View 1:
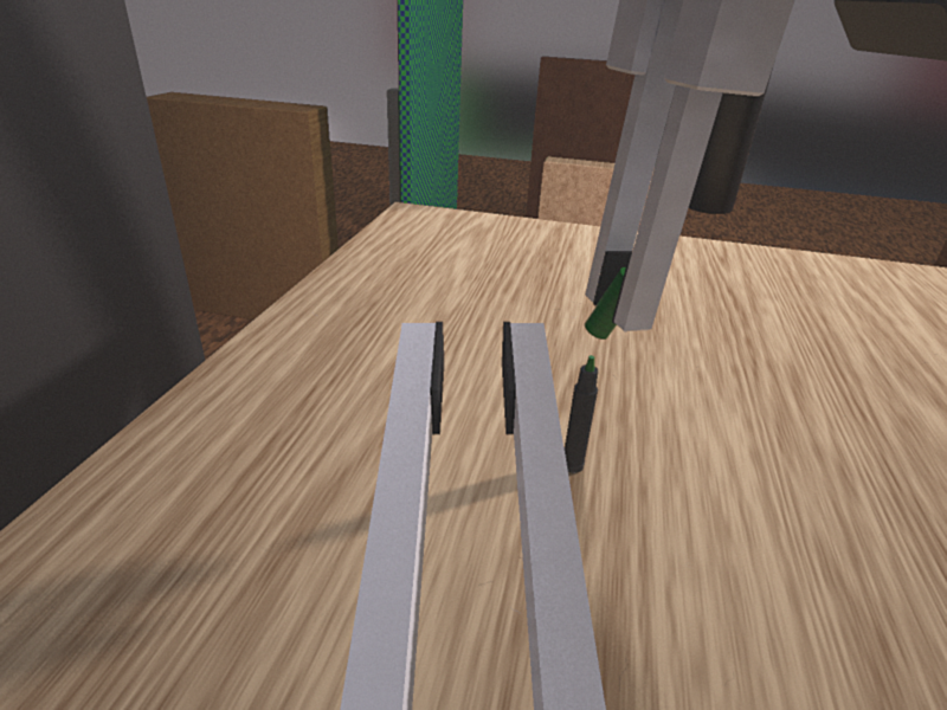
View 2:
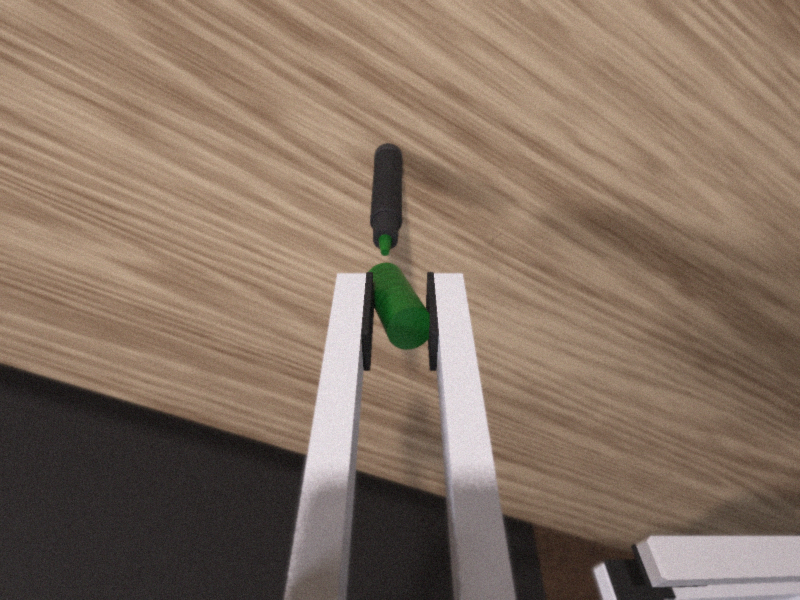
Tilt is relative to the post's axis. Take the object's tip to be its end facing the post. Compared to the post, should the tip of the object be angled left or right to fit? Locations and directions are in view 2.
Right.
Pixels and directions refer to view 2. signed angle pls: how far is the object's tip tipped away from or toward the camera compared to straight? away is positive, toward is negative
+17°
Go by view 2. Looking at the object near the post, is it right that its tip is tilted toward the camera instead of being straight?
No
